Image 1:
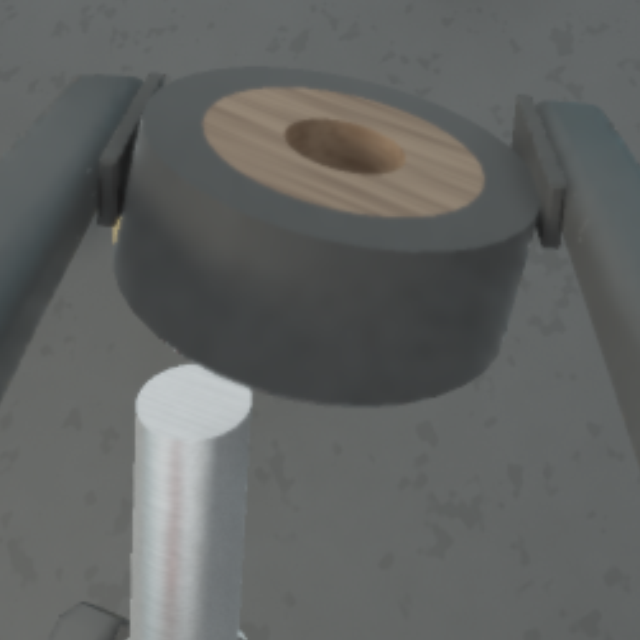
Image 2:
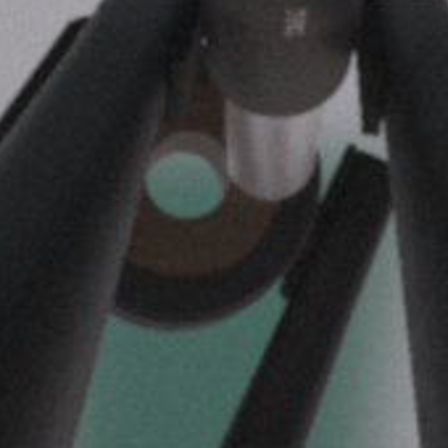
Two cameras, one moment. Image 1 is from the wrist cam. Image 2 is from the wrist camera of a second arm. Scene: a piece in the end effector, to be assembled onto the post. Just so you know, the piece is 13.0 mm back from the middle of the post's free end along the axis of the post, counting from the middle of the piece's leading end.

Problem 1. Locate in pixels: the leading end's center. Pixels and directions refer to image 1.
(311, 285)
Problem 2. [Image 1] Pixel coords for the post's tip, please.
(194, 400)
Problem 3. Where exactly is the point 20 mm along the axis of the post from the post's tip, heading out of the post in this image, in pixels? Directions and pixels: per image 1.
(203, 187)
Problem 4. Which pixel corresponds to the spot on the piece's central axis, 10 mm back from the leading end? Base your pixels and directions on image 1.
(339, 172)
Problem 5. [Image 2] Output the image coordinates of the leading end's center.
(188, 173)
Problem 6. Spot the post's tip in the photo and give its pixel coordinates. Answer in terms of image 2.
(271, 154)
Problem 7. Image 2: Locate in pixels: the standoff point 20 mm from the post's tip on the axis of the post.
(267, 209)
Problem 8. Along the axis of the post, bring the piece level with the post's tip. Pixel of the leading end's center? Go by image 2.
(184, 135)
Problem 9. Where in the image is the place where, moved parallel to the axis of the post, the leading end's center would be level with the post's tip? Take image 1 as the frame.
(302, 423)
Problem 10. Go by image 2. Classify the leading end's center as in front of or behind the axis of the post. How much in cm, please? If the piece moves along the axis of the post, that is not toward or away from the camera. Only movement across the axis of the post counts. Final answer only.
0.3 cm behind
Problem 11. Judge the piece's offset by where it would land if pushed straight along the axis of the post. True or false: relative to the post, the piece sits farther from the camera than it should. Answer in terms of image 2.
True
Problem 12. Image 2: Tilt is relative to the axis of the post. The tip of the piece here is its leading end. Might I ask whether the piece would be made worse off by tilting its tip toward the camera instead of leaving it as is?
Yes
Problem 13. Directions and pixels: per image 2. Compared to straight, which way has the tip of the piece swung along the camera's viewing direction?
Toward the camera
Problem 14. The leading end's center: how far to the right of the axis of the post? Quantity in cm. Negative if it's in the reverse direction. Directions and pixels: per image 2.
-0.9
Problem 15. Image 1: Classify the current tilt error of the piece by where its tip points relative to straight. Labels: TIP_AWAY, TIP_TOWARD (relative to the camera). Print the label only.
TIP_TOWARD
